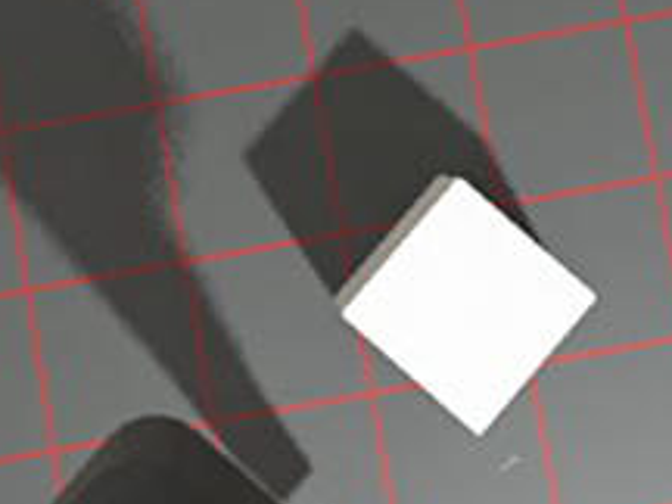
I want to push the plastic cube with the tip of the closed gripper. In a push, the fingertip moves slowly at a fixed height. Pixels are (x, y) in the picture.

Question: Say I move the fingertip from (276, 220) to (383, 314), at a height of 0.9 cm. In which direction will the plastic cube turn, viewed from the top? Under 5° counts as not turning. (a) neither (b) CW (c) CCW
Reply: c
